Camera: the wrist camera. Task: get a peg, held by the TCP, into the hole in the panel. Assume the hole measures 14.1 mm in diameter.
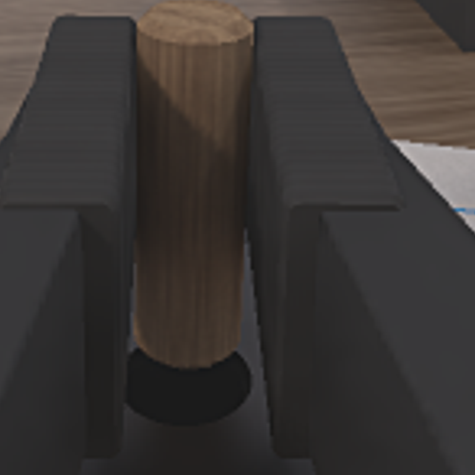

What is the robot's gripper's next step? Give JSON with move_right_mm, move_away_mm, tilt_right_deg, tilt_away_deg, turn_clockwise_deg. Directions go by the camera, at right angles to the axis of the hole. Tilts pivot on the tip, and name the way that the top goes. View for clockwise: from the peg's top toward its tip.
{"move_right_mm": -0.3, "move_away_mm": -2.7, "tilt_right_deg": -1, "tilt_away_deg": -1, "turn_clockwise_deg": 0}
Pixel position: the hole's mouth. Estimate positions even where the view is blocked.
(184,377)
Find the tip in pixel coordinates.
(187,341)
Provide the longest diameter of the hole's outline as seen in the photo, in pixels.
136 px
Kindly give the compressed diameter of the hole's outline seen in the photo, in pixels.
90 px
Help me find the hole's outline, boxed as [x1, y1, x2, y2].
[116, 335, 251, 426]
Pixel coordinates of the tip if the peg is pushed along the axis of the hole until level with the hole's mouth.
(187,360)
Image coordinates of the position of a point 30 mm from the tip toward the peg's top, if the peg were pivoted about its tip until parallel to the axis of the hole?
(190,77)
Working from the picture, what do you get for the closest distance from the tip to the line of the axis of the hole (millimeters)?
2.7 mm
